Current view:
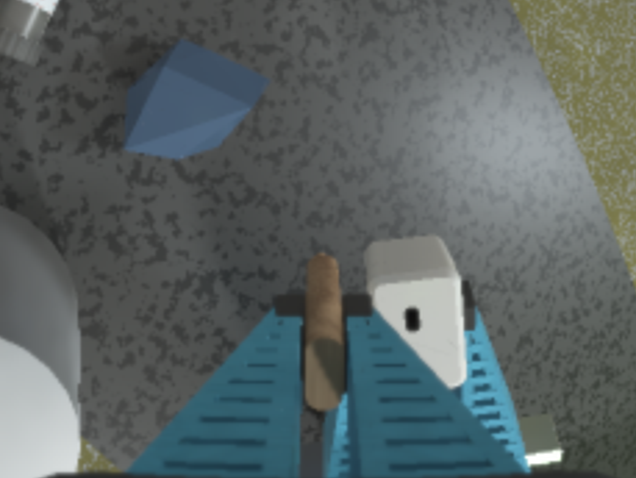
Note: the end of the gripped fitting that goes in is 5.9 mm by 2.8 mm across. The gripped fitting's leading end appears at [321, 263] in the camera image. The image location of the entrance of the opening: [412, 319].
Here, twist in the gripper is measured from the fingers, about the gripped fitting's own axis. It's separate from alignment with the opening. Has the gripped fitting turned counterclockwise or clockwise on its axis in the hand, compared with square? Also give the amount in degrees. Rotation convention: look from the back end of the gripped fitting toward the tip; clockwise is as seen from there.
Hard to tell from this view: somewhere between 15 degrees clockwise and 14 degrees counterclockwise. I'd look again from closer, or from another side.
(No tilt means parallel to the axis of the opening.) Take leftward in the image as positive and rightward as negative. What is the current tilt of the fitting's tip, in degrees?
3°
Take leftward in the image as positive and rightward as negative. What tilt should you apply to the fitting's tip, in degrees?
-3°
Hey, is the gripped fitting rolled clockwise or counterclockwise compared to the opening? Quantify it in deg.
Hard to tell from this view: somewhere between 19 degrees clockwise and 9 degrees counterclockwise. A closer look or another angle would help.
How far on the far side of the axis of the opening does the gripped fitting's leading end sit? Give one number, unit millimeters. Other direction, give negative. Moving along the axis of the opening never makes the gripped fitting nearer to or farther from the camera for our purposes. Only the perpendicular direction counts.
-17.5
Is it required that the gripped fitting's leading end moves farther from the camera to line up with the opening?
yes
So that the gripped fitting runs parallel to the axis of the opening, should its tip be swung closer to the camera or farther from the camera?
farther
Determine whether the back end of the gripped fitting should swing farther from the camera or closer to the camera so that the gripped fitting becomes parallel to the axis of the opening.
closer
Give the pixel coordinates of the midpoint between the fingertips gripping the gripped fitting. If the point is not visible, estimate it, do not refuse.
[323, 319]
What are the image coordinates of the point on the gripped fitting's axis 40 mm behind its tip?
[324, 362]
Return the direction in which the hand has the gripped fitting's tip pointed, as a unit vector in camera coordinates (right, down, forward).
[0.03, -0.38, 0.92]
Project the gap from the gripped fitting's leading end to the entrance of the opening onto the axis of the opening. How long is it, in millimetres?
7.1 mm
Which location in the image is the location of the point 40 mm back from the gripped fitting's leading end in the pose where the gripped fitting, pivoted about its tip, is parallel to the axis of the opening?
[311, 331]
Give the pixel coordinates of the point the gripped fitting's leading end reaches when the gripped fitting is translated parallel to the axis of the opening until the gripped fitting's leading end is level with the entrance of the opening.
[322, 254]
